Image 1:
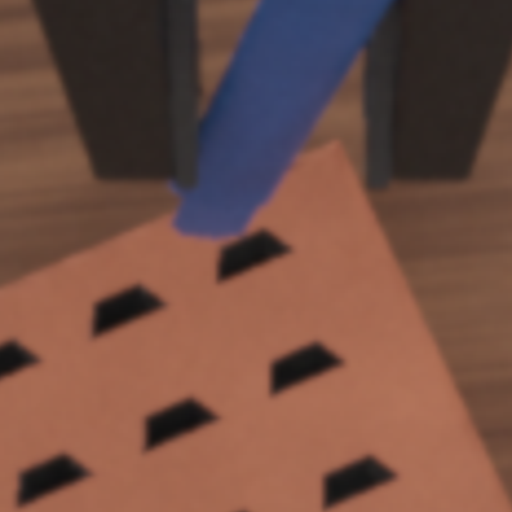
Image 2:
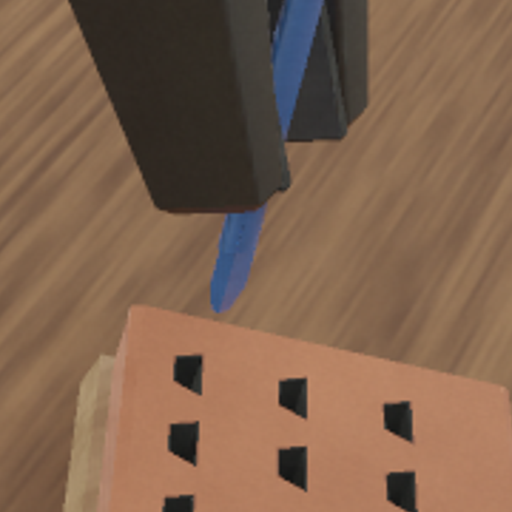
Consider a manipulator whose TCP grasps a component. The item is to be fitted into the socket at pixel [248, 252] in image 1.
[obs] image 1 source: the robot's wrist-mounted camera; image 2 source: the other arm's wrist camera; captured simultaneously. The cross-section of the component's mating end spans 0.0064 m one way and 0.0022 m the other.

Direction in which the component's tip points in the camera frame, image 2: [-0.19, 0.93, 0.33]
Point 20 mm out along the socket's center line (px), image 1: [244, 168]
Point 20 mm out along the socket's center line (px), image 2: [235, 223]
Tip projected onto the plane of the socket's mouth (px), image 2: [191, 397]
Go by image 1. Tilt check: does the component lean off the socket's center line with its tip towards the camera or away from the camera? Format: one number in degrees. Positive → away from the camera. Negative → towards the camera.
-7
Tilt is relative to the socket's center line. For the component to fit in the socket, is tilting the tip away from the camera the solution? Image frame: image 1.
Yes
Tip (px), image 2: [219, 309]
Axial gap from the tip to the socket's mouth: 12 mm
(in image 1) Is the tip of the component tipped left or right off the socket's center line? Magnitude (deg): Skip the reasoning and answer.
18 deg left
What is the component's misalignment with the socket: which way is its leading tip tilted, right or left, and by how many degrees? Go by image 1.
Left, 18 degrees
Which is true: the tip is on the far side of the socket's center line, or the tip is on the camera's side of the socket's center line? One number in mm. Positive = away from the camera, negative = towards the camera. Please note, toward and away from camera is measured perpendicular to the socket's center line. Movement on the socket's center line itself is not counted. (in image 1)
-2
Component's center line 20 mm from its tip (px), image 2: [268, 128]
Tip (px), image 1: [199, 232]
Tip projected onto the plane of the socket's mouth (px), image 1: [205, 277]
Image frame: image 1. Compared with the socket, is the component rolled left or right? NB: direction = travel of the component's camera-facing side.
Left
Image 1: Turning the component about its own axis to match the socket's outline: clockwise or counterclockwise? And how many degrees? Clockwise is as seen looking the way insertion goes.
24 deg counterclockwise
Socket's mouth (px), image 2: [188, 371]
